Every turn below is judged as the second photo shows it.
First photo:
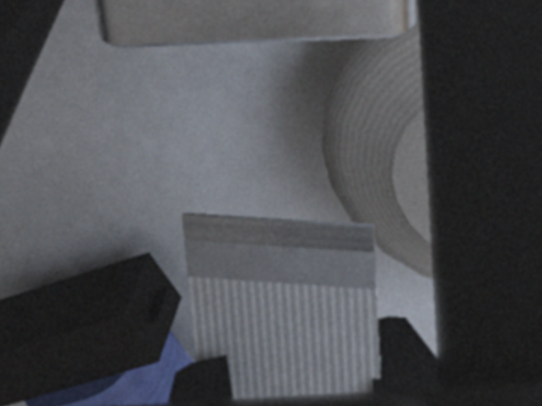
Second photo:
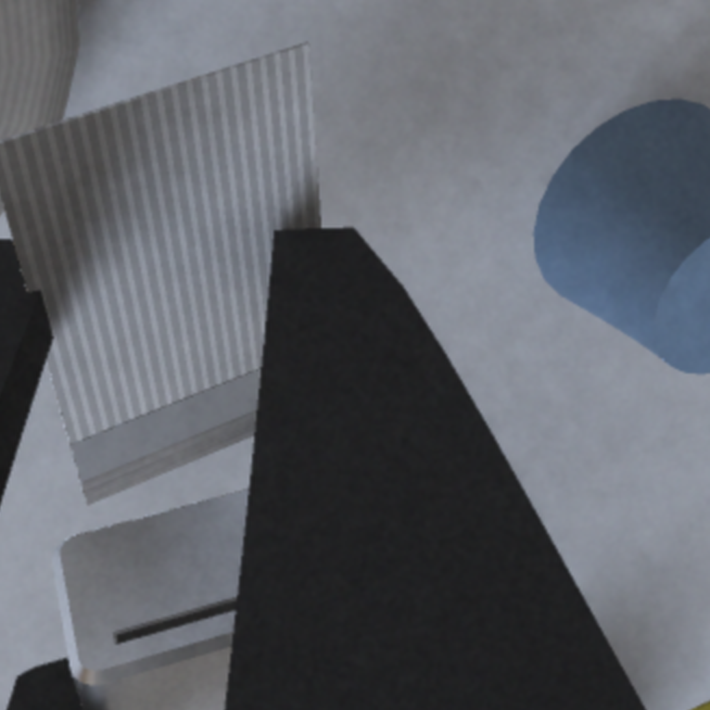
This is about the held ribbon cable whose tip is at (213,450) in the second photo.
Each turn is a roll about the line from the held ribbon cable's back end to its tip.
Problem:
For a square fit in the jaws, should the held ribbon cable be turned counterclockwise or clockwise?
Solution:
clockwise
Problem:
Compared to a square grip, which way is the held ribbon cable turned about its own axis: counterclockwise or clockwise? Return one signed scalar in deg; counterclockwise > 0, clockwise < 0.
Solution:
26
